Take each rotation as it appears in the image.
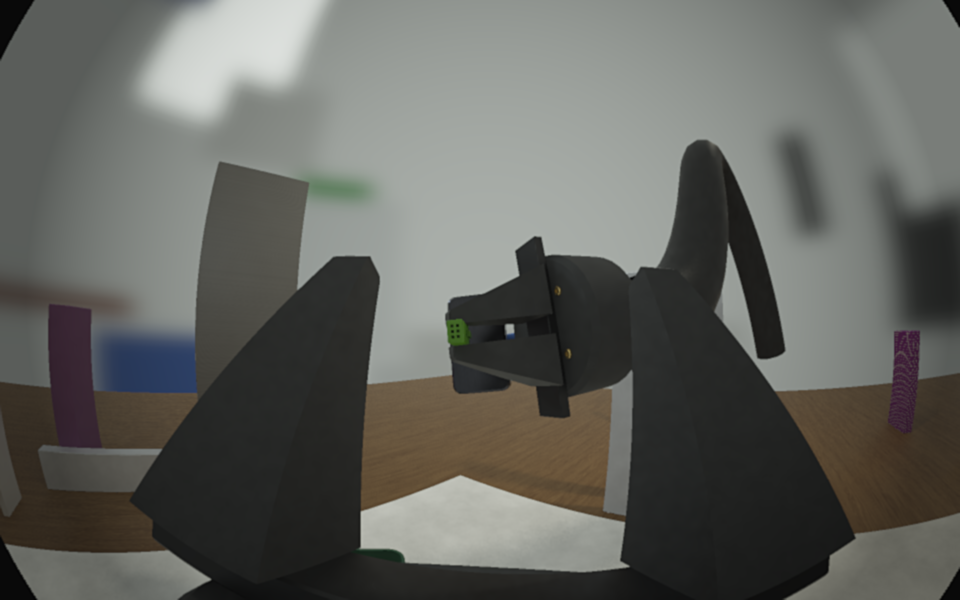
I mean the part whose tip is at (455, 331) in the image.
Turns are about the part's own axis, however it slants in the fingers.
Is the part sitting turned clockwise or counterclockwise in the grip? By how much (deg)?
Clockwise, 2 deg

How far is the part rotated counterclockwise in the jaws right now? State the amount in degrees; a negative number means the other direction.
-2
